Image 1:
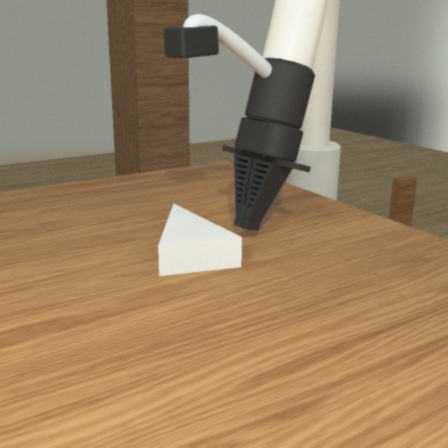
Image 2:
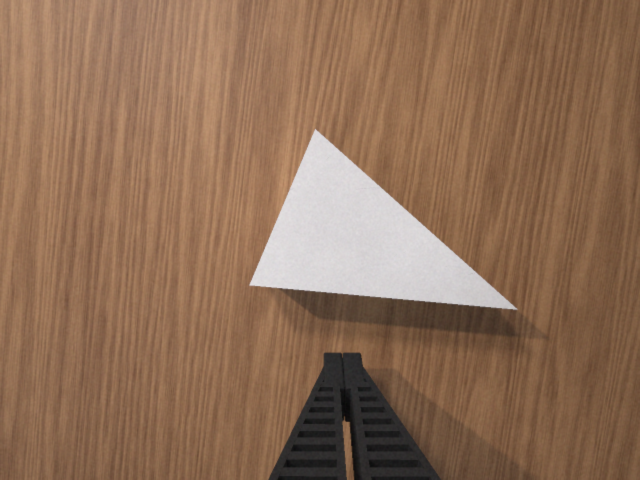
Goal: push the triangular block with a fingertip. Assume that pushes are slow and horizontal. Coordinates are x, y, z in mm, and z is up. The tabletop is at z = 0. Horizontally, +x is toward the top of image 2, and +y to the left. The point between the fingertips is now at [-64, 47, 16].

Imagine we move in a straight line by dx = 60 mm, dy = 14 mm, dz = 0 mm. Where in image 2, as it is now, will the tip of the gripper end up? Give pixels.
[314, 248]

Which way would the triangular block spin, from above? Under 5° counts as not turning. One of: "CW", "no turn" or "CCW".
CW

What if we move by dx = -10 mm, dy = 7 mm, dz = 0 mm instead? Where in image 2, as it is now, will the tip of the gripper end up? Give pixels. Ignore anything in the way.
[328, 388]

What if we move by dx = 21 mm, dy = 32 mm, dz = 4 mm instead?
[276, 328]
